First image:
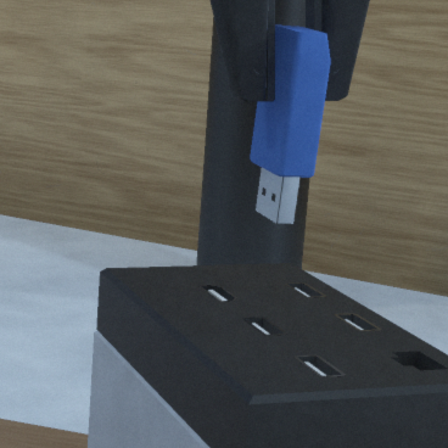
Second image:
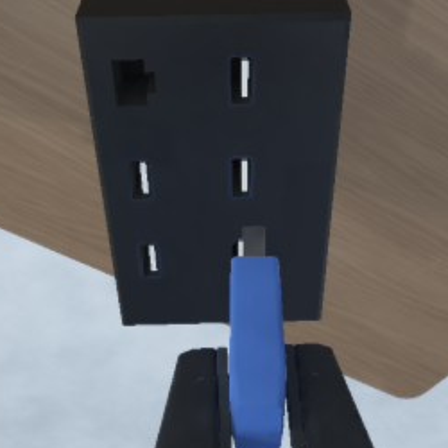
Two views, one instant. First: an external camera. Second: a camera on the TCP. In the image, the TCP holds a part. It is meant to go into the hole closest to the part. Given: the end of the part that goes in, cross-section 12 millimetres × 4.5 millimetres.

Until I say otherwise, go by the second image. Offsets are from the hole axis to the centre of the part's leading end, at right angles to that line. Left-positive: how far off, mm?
-1.8 mm

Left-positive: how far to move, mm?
1.8 mm

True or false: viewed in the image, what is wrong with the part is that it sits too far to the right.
True

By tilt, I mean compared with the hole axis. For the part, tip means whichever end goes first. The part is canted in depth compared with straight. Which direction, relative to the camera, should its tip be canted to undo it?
Toward the camera

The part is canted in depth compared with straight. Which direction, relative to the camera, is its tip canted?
Away from the camera

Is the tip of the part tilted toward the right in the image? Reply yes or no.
yes

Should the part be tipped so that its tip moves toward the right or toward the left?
Its tip should move toward the left.

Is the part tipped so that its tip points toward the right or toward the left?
Its tip points toward the right.

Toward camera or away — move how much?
3.1 mm away from the camera.
